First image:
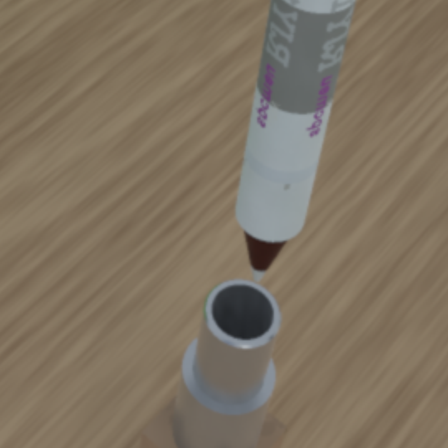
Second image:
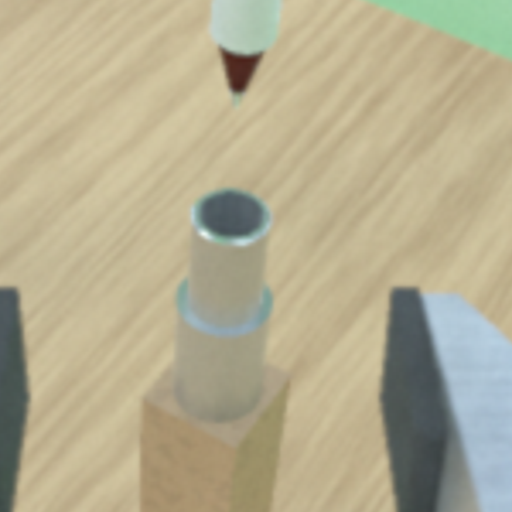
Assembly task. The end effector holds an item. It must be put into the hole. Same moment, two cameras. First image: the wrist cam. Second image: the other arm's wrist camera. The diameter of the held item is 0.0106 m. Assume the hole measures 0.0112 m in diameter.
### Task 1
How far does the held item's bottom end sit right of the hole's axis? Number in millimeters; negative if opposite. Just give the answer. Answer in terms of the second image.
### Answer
-1
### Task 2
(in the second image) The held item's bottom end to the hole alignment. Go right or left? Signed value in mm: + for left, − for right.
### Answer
-1
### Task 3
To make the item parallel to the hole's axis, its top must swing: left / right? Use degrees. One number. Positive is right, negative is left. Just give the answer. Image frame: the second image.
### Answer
-1
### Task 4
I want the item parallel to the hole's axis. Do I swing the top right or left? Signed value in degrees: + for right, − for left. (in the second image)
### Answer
-1
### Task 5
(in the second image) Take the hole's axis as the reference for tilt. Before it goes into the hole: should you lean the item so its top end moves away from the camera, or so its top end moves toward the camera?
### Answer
away
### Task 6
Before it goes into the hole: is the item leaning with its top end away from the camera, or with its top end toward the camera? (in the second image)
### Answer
toward
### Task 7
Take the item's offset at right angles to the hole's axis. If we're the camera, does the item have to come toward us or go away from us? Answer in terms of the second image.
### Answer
toward us
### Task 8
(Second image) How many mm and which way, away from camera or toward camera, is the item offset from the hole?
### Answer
6 mm away from the camera.
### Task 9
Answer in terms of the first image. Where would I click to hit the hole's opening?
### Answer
[242, 311]
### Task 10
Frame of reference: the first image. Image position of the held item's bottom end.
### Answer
[256, 279]
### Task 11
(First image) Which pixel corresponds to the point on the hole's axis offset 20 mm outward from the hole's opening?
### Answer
[257, 249]
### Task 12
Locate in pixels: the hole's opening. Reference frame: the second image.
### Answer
[231, 214]
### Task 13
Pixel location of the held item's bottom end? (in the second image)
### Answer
[235, 105]
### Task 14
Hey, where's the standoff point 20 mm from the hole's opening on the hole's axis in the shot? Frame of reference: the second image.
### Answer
[238, 126]
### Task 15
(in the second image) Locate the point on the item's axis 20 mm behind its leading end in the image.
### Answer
[245, 13]
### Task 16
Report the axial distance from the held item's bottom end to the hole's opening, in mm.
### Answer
20 mm
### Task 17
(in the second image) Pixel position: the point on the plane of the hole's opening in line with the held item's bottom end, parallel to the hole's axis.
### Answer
[229, 191]
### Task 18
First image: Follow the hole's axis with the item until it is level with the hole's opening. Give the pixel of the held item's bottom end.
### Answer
[242, 339]
